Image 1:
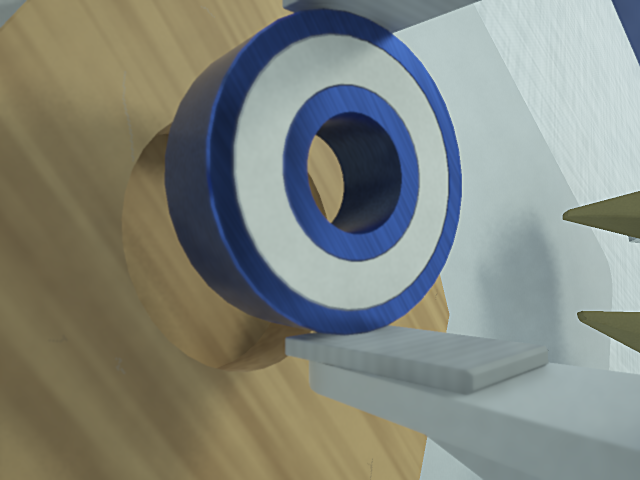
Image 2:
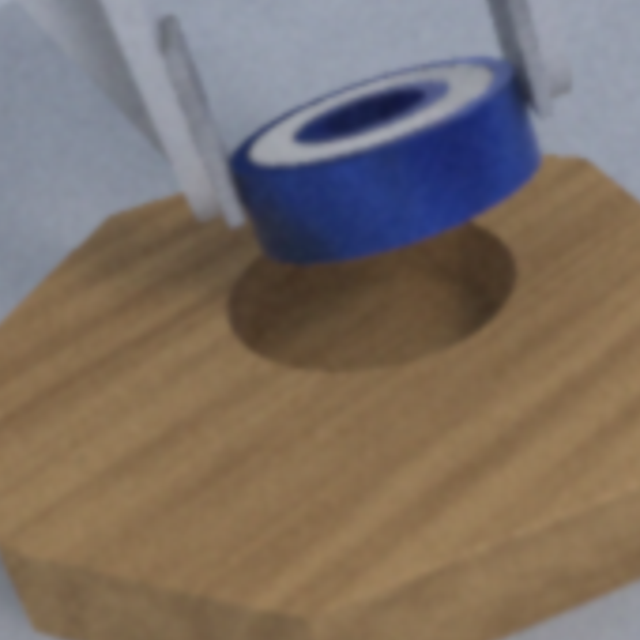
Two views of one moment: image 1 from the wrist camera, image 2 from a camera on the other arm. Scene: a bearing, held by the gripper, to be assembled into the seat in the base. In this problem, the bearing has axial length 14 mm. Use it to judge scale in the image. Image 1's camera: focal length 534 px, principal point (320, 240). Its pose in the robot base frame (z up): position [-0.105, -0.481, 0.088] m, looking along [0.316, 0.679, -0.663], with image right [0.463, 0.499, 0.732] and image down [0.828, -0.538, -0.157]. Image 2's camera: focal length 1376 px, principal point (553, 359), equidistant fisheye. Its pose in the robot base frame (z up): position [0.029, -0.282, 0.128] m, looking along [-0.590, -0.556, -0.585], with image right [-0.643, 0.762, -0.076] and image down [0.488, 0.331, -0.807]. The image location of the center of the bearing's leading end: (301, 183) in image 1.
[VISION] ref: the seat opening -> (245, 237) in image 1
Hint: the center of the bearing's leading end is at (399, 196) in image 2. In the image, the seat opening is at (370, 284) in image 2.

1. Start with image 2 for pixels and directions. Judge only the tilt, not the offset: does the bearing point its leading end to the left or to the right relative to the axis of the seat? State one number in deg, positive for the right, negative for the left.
+9
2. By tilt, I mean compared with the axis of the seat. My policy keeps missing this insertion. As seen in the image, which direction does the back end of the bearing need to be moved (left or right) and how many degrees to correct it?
Right, 9 degrees
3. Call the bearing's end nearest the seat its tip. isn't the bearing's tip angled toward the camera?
yes
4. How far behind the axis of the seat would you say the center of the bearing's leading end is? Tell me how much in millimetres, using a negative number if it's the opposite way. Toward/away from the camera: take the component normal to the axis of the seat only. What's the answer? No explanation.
0
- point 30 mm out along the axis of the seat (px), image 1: (385, 202)
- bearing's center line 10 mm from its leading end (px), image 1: (340, 176)
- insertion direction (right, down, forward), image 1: [-0.73, 0.16, 0.66]
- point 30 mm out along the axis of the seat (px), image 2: (340, 109)
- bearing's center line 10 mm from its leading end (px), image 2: (378, 134)
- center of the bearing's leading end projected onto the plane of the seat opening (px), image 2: (411, 277)
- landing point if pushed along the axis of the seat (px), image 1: (244, 201)
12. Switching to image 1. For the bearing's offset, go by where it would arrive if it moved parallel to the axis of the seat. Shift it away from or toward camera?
Toward
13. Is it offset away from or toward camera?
Away
